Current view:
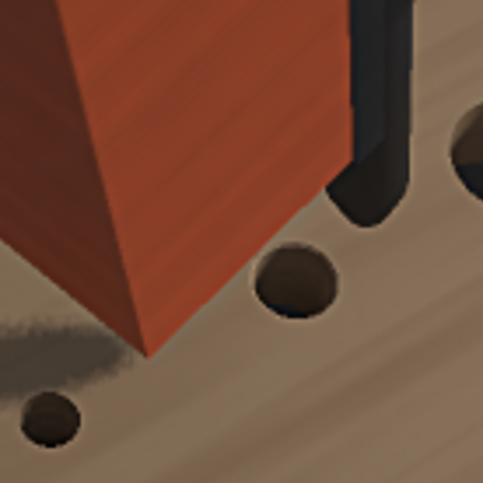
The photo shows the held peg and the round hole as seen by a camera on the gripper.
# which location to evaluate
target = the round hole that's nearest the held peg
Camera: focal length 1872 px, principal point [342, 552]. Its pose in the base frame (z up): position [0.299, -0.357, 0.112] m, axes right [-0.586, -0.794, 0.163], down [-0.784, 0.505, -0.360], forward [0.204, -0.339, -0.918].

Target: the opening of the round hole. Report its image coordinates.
[294, 280]
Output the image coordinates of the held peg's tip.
[366, 206]
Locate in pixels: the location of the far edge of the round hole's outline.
[305, 246]
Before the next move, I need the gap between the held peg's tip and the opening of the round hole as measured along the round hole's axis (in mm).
10.8
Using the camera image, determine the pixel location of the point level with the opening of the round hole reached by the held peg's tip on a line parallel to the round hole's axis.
[334, 304]
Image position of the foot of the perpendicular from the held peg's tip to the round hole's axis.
[322, 179]
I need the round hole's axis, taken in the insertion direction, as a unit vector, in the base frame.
[0.00, 0.00, -1.00]
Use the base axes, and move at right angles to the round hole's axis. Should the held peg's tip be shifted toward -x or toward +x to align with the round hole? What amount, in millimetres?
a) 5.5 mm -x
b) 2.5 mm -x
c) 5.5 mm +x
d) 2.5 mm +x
d
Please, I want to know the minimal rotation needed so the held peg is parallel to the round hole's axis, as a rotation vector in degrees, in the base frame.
[9, -6, 0]
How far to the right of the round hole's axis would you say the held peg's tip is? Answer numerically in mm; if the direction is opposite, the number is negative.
+2.6
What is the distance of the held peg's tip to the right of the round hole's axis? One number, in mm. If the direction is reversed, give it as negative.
+2.6
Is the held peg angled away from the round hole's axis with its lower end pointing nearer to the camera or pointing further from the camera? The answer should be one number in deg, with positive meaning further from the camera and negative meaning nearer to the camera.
+3
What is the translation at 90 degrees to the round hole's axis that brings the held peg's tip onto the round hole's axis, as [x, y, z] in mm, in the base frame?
[2.5, 1.1, 0.0]
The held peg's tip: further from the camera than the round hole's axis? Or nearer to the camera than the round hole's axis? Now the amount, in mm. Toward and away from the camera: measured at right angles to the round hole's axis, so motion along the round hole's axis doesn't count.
0.7 mm nearer
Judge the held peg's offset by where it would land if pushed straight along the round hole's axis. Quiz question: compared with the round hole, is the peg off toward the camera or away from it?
Toward it
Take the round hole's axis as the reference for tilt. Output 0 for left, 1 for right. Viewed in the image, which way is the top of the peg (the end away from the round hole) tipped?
0
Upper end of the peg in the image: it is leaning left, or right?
left
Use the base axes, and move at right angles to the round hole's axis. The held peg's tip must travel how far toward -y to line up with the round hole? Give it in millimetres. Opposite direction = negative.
-1.1
